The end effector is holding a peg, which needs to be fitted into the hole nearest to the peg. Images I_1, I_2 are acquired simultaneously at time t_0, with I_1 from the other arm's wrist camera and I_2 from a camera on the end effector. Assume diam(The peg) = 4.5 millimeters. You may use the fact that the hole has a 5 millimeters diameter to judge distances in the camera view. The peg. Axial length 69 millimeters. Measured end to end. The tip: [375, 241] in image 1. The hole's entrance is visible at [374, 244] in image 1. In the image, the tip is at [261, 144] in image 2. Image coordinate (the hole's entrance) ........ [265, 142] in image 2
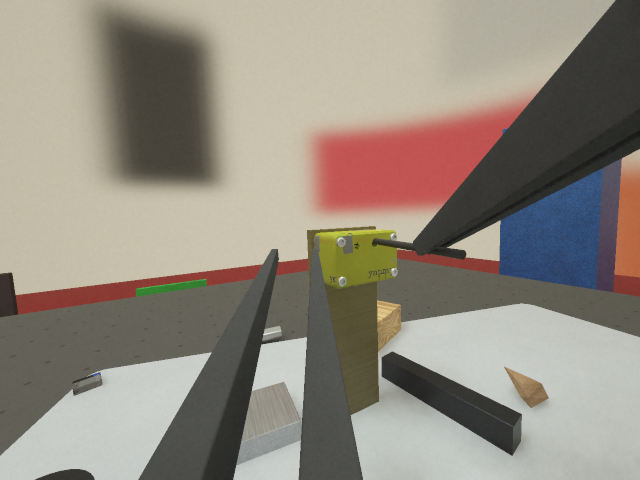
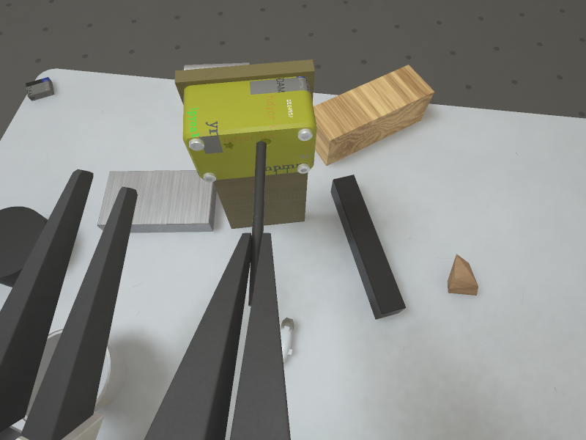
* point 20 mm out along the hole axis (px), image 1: [395, 246]
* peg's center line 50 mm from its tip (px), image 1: [430, 249]
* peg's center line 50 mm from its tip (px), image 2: [256, 254]
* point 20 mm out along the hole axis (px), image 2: [269, 180]
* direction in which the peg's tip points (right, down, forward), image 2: [0.00, -0.91, 0.40]
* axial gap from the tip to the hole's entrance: 0.0028 m
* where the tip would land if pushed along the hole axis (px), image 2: [260, 139]
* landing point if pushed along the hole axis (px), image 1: [372, 240]
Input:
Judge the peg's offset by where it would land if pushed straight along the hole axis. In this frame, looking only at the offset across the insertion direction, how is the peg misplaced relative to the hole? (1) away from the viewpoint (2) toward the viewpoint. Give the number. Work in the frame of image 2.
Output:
2
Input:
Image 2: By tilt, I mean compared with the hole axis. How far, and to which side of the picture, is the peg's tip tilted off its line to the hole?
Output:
6° to the right
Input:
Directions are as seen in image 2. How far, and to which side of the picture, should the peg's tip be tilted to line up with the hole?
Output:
6° to the left
